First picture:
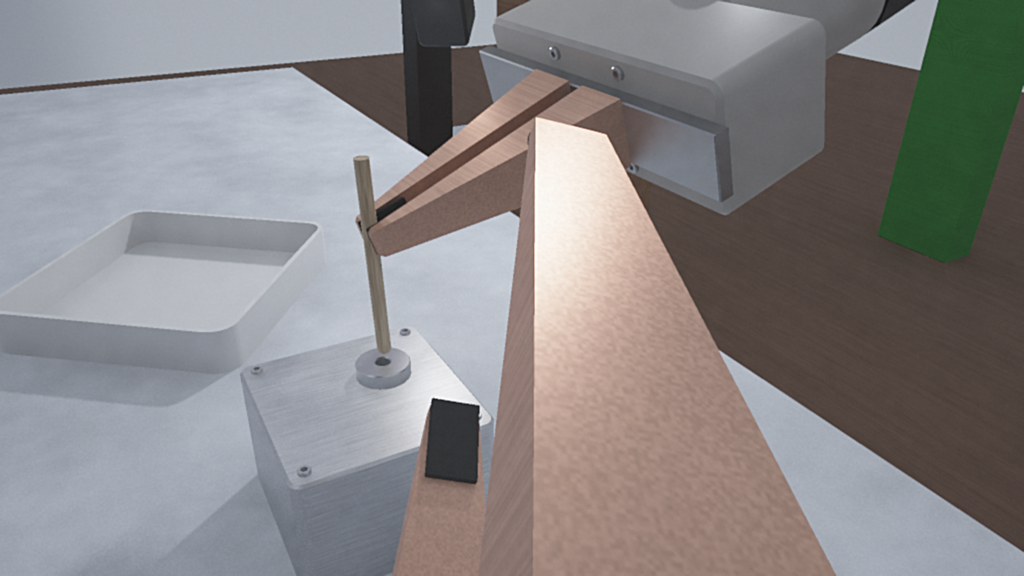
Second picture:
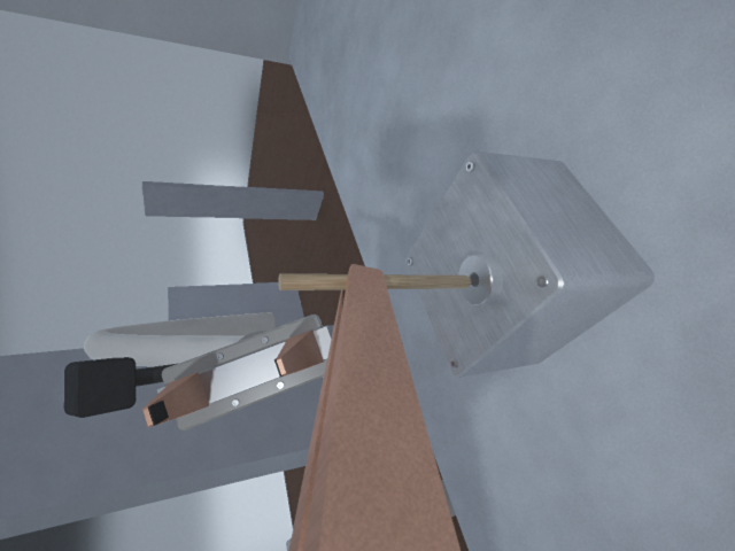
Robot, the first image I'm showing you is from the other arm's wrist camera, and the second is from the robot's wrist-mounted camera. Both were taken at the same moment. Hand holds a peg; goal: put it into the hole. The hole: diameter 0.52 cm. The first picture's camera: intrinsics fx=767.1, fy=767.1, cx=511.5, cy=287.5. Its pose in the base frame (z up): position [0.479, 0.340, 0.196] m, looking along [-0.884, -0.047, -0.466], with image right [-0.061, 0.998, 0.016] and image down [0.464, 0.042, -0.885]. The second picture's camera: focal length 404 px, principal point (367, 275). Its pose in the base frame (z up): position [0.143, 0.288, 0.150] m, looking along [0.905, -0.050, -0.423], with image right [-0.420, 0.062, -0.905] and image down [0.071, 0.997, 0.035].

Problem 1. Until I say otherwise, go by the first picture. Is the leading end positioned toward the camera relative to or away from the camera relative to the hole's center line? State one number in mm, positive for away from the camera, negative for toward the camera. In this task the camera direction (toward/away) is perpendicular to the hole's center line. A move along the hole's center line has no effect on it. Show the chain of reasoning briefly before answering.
The first picture: leading end at (384, 353), hole at (382, 361)
The second picture: leading end at (469, 281), hole at (473, 280)
Let g be the gap along the axis, d the offset away from the first picture's camera, and s the offset to the right in the first picture
s ≈ 0.9 mm
In the first picture it looks 2.7 mm out along the axis: 0.84 g + 0.54 d = 2.7
In the second picture it looks 1.5 mm out along the axis: 0.77 g - 0.62 d - 0.17 s = 1.5
Solving: g = 2.7 mm, d = 0.7 mm
Answer: 0.7

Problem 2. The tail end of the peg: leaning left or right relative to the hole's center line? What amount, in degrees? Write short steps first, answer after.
Leading end at (384, 353)
50 mm back along its center line: (368, 216)
If it were straight, that would be at (374, 216)
The difference has a component of 6.6 px left
At about 3.27 px/mm, that's 6.6 / 3.27 = 2.0 mm
Its tail end leans asin(2.0 / 50) = 2° that way, so its leading end points right
Answer: left, 2°

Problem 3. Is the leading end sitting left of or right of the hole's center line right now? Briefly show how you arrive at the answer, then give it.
Leading end at (384, 353), hole at (382, 361)
Gap along the axis ≈ 2.7 mm
Pushed straight in, it lands at (385, 359)
Its miss has a component of 2.5 px right
Scale that way ≈ 2.97 px/mm
Offset = 2.5 / 2.97 = 0.8 mm
Answer: right
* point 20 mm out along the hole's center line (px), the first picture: (379, 310)
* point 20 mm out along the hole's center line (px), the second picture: (428, 282)
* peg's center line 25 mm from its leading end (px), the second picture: (410, 281)
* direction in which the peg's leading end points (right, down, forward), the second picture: [0.91, 0.01, 0.42]
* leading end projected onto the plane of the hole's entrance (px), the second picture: (475, 281)
